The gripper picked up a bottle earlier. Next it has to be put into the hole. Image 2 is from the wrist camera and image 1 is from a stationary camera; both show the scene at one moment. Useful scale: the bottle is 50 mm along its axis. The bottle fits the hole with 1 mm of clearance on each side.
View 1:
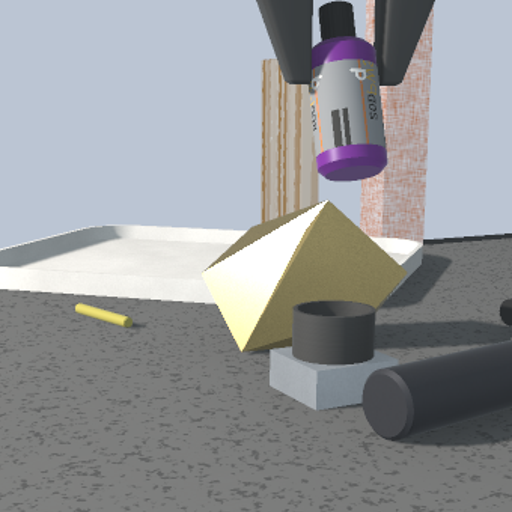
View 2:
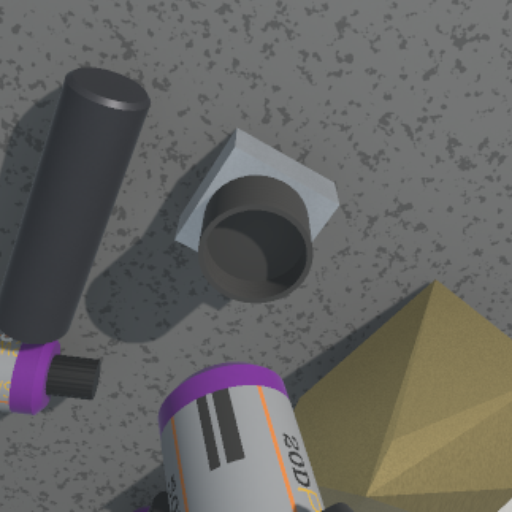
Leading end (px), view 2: [220, 395]
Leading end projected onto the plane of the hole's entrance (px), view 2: [231, 256]

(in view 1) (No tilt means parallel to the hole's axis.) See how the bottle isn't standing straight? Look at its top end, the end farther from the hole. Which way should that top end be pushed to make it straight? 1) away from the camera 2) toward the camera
2

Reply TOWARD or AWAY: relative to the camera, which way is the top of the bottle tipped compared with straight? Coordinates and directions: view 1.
AWAY
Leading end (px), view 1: [353, 173]
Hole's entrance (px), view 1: [334, 308]
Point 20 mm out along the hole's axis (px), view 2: [254, 313]
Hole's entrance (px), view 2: [255, 255]
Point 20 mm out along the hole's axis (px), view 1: [335, 242]

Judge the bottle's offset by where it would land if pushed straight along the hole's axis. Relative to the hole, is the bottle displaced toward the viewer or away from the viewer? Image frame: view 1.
Toward the viewer

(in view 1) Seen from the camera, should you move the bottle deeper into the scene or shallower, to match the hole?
Deeper

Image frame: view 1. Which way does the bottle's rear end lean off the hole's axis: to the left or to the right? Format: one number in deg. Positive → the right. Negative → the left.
-7.4

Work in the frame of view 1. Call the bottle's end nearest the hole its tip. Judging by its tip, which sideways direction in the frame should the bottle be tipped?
Left
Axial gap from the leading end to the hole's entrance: 41 mm
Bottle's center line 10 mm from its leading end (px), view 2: [234, 454]
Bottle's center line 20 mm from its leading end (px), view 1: [346, 106]
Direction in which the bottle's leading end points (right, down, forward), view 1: [0.10, 0.99, -0.08]
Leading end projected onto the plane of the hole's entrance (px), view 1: [349, 310]

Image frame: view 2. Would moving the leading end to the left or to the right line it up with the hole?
Right

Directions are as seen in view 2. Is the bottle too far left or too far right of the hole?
left
